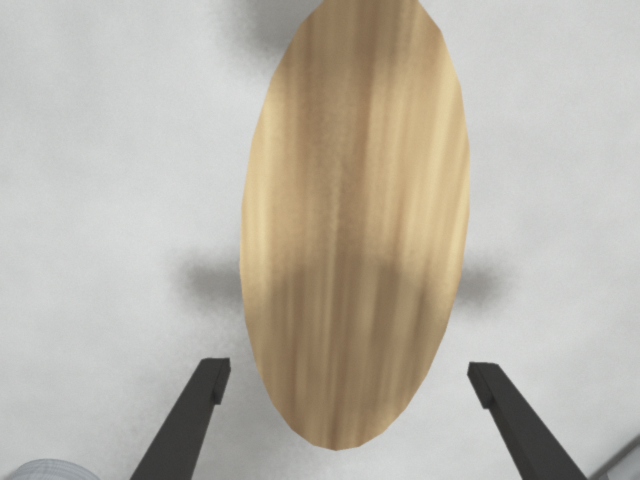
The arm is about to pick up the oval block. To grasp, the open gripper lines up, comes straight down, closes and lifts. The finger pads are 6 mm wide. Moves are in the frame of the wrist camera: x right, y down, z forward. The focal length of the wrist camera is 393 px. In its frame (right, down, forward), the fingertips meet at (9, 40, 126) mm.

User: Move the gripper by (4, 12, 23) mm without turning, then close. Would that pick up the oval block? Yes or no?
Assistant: No

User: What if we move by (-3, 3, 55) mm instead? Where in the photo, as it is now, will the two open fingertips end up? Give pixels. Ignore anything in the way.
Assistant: (251, 332) and (416, 334)

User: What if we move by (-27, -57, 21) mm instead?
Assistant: (171, 193) and (374, 196)
